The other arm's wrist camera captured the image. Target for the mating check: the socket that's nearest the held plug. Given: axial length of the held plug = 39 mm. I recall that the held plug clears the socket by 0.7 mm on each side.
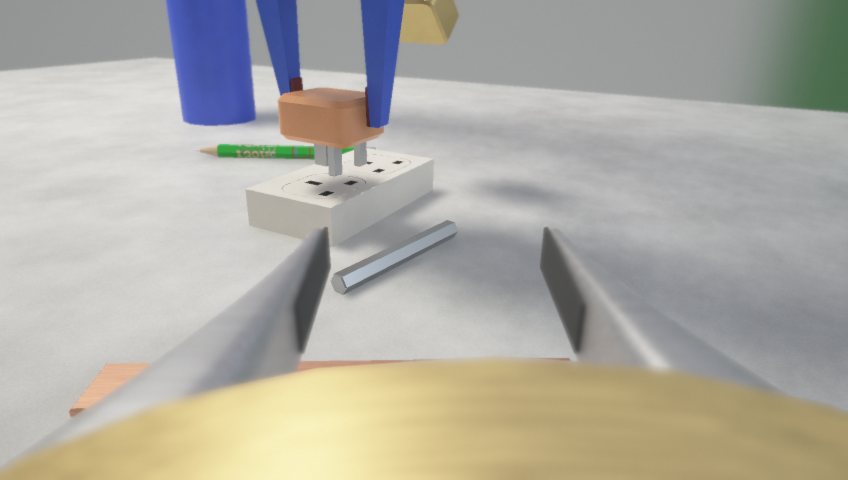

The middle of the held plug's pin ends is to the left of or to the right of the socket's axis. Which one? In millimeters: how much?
right, 5.5 mm
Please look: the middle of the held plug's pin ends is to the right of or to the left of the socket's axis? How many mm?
right, 5.5 mm
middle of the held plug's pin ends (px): (334, 167)
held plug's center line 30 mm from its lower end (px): (331, 110)
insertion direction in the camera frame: [-0.02, 0.92, 0.39]
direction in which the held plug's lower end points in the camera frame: [-0.02, 0.92, 0.39]
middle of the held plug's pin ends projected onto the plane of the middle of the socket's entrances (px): (334, 185)
